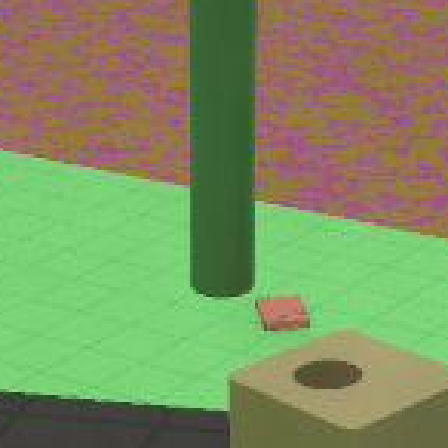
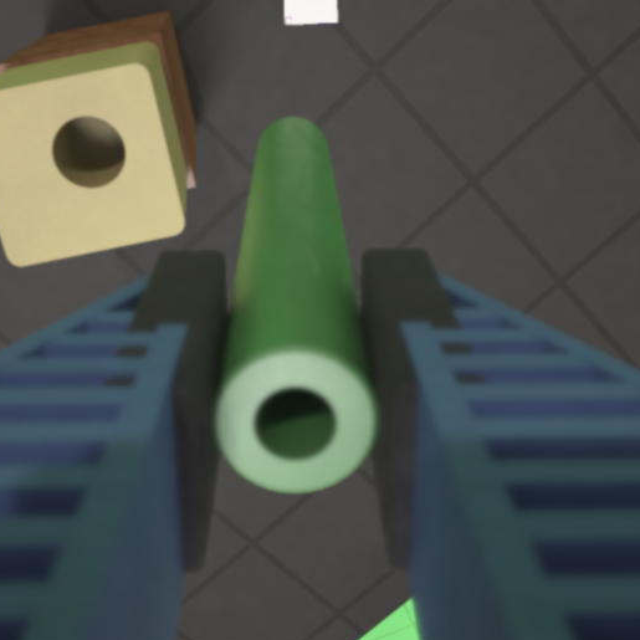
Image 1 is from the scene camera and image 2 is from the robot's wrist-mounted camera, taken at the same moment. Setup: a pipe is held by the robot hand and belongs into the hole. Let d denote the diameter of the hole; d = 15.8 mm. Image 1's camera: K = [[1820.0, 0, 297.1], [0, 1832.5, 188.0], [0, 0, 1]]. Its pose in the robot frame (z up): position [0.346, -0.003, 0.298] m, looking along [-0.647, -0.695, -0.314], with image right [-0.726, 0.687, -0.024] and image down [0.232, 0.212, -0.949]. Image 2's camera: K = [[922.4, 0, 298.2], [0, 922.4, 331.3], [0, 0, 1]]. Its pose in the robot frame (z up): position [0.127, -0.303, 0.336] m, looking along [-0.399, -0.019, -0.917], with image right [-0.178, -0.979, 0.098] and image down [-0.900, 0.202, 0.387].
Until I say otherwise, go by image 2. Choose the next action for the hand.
Tilt the pipe's tail end 5.2 deg right, pivoting on its tip. Shift the pipe 44 mm left and 1 mm toward the bottom of the picture. Then slide it straight in.
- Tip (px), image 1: [222, 283]
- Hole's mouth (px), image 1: [327, 374]
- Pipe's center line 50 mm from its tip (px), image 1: [222, 85]
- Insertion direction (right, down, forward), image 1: [0.02, 0.95, 0.31]
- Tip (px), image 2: [292, 153]
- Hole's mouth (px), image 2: [89, 152]
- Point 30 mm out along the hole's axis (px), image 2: [71, 186]
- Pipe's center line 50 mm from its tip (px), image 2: [293, 215]
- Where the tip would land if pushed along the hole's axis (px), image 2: [289, 145]
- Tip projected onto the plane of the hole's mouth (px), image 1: [223, 314]
